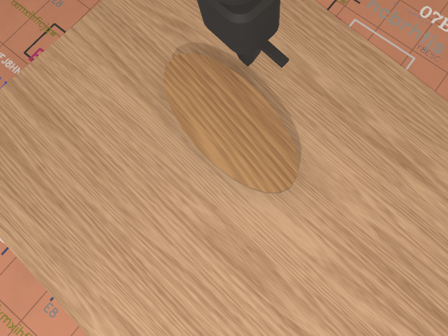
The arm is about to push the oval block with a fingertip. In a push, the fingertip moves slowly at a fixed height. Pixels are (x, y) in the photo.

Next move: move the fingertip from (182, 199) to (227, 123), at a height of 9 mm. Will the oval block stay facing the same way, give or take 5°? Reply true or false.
true
